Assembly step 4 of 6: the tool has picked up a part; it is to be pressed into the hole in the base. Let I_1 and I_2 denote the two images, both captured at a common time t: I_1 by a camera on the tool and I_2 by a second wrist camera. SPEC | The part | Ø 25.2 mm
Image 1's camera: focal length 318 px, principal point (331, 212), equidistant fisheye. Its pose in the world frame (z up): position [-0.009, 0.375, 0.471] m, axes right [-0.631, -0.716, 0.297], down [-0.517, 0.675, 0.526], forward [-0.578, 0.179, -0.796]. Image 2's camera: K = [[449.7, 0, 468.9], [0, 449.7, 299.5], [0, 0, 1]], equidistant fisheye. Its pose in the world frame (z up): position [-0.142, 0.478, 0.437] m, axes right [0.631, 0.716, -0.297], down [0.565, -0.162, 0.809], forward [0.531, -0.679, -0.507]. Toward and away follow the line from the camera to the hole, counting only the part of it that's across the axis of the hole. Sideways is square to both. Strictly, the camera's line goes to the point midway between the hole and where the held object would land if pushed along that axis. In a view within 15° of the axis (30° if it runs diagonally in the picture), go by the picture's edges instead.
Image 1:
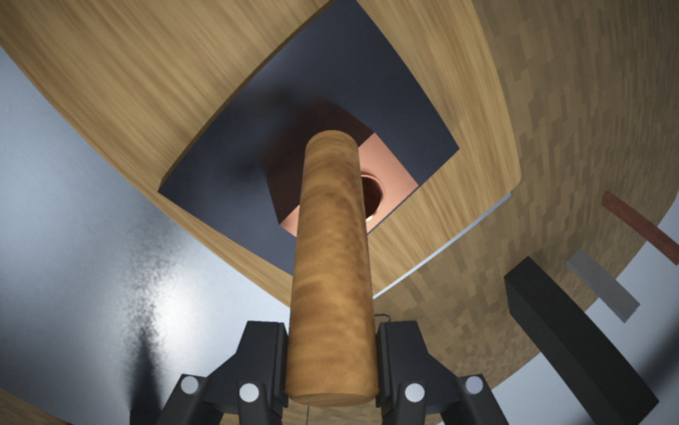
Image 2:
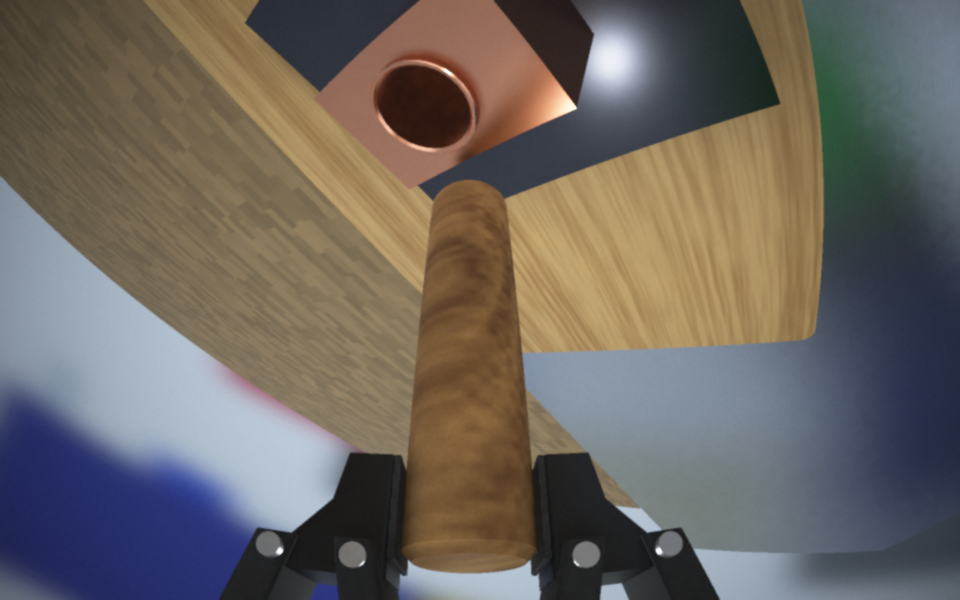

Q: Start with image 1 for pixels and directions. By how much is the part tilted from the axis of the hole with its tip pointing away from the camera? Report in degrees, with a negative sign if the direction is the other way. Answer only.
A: -1
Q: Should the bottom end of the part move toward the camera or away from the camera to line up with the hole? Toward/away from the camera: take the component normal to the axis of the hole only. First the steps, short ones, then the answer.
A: Image 1: tip at (331, 150), hole at (357, 202)
Image 2: tip at (469, 208), hole at (421, 110)
Let g be the gap along the axis, d the offset away from image 1's camera, and s the offset to the right in image 1
s ≈ 5.6 mm
In image 1 it looks -27.2 mm out along the axis: 0.62 g + 0.79 d - 0.02 s = -27.2
In image 2 it looks 18.1 mm out along the axis: 0.65 g - 0.31 d + 0.69 s = 18.1
Solving: g = 4.0 mm, d = -37.5 mm
So: away
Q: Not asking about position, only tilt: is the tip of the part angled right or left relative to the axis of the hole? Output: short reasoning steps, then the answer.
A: Tip at (331, 150)
50 mm back along its center line: (331, 229)
If it were straight, that would be at (374, 202)
The difference has a component of 50.4 px left
At about 2.81 px/mm, that's 50.4 / 2.81 = 17.9 mm
Its tail end leans asin(17.9 / 50) = 21° that way, so its tip points right
So: right
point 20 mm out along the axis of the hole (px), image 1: (371, 221)
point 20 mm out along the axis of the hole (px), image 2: (393, 150)
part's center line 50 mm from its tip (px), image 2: (469, 320)
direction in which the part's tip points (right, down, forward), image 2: [0.00, -0.72, 0.70]
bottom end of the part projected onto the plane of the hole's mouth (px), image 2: (472, 200)
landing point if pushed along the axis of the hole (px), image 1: (329, 147)
